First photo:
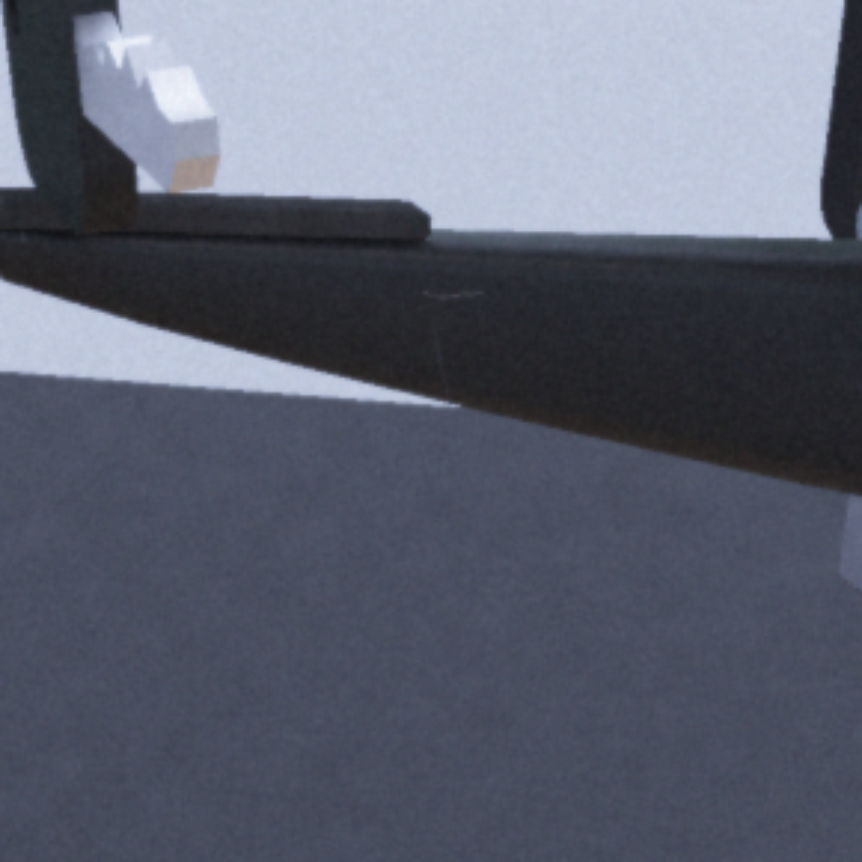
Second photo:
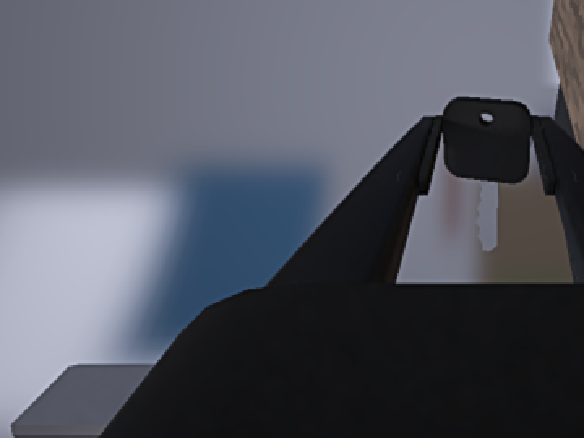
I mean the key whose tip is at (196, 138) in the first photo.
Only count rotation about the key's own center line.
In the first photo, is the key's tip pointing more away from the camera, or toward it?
Toward

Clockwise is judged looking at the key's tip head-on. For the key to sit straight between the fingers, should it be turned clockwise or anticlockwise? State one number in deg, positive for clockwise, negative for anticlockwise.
+11

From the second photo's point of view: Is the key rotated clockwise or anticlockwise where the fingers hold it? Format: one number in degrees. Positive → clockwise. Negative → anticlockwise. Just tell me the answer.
+11

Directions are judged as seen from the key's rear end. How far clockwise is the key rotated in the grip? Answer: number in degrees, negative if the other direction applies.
+11

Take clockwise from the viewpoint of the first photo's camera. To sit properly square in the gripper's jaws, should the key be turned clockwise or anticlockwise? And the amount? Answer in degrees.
11 degrees clockwise
